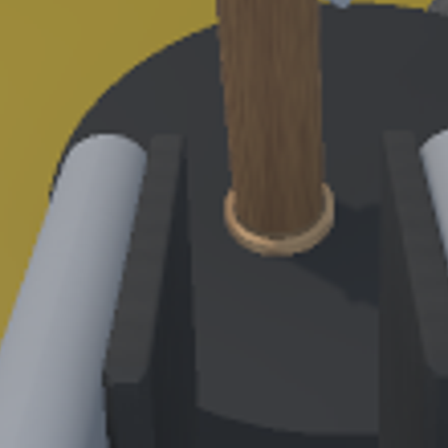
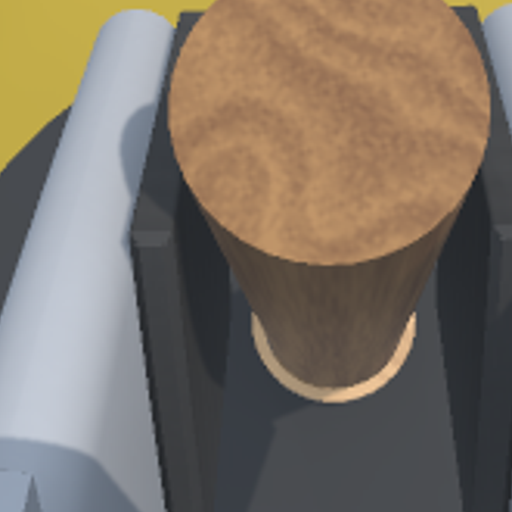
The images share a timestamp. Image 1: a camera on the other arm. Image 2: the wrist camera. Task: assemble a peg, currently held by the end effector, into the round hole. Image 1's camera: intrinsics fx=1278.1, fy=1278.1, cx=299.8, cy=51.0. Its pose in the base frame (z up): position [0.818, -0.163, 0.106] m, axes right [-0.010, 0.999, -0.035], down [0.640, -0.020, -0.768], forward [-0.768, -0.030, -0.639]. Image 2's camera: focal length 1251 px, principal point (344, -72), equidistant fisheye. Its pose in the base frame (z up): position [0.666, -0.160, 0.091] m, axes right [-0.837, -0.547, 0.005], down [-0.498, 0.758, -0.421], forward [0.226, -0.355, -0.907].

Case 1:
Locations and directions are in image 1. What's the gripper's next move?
It's lined up and straight, so guide it straight in.
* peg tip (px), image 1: (279, 199)
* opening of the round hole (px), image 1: (279, 204)
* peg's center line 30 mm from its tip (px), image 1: (270, 56)
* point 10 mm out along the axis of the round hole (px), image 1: (276, 160)
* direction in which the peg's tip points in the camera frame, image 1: [0.03, 0.77, 0.64]
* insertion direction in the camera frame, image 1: [0.04, 0.77, 0.64]
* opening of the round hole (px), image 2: (333, 320)
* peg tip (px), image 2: (334, 320)
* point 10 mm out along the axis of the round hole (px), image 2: (333, 308)
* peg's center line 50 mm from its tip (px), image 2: (332, 233)
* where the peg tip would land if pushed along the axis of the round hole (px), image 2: (335, 321)
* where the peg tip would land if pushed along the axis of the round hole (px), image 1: (279, 203)
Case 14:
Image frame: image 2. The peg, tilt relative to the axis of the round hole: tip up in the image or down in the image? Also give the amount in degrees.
0 degrees
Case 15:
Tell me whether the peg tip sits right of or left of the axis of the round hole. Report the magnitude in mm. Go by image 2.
right, 0.2 mm
